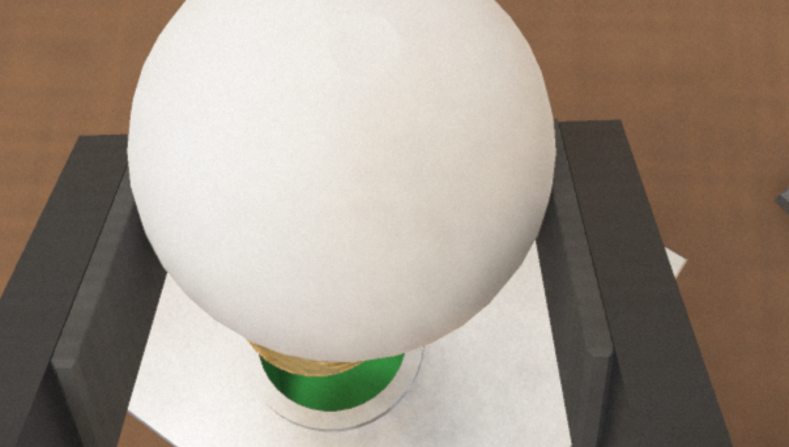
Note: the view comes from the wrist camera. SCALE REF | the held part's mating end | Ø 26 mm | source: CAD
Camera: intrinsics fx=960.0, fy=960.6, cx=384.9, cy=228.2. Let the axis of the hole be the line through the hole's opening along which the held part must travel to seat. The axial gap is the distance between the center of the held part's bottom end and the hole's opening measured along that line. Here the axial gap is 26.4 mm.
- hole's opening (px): [331, 335]
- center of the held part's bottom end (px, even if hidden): [315, 296]
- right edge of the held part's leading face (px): [391, 299]
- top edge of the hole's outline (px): [333, 264]
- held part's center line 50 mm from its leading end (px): [341, 165]
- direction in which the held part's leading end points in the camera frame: [-0.12, 0.34, 0.93]
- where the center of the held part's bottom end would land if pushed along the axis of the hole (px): [331, 337]
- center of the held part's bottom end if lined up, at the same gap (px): [315, 295]
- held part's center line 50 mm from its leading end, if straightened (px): [263, 165]
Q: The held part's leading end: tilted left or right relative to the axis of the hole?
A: left
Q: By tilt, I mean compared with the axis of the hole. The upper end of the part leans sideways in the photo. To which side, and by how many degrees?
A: Right, 9°
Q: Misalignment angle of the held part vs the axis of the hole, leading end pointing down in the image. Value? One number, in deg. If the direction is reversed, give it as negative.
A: 0
